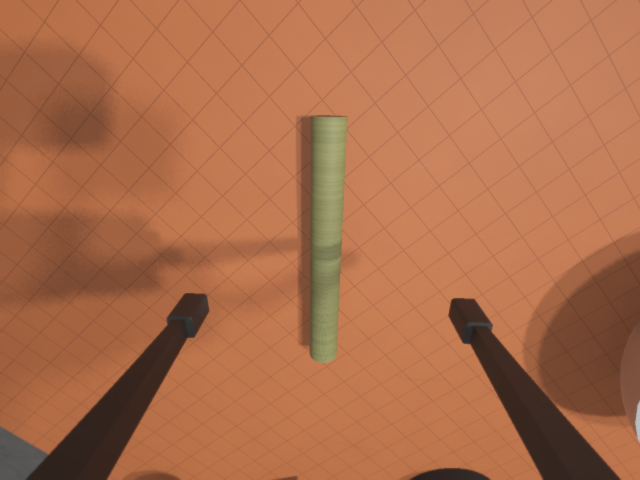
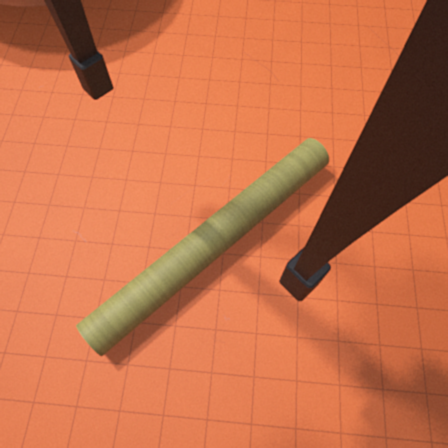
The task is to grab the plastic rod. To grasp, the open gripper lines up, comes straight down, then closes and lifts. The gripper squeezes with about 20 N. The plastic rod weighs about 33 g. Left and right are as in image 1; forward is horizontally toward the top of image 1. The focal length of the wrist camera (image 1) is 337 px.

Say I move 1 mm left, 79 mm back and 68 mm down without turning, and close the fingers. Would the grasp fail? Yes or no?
No

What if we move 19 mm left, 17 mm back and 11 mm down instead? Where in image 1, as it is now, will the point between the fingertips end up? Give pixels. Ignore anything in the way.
(284, 322)

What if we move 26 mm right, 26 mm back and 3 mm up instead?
(391, 364)
